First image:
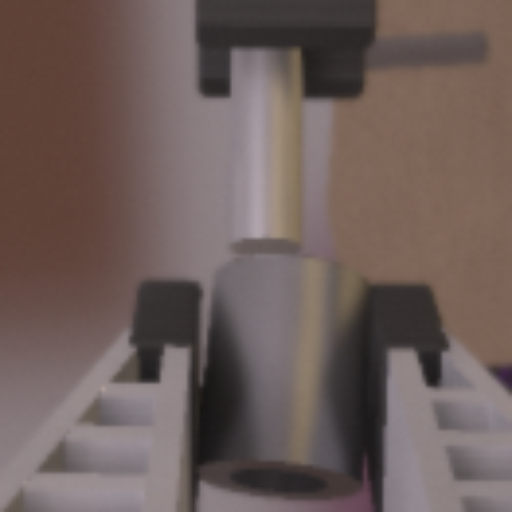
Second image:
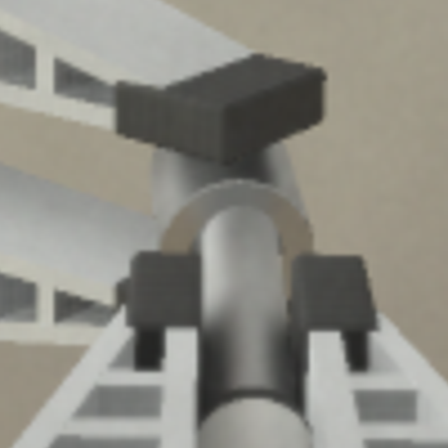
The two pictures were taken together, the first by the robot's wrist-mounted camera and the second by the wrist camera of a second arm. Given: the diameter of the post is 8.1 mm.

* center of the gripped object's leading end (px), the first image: (292, 281)
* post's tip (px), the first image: (265, 248)
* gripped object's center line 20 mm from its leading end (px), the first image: (278, 469)
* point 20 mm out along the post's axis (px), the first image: (265, 435)
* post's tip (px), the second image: (241, 241)
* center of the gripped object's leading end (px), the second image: (236, 253)
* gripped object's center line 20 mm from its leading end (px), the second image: (221, 175)
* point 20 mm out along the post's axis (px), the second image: (237, 176)
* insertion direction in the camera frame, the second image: [0.00, 0.24, -0.97]
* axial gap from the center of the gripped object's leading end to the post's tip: 0.0037 m
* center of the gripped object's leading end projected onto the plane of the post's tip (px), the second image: (237, 267)
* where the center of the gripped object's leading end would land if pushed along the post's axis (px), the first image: (292, 247)
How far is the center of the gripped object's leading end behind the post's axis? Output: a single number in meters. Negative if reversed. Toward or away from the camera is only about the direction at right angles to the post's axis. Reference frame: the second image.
+0.0029
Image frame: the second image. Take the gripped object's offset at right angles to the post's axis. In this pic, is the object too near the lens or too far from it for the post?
Too far
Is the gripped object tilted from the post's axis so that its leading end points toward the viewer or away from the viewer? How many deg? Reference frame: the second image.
away, 5°
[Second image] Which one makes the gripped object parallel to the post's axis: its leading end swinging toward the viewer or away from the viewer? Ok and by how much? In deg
toward, 5°
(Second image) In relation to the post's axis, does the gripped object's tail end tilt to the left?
yes
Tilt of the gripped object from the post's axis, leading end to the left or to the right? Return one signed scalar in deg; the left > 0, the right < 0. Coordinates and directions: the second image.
-4
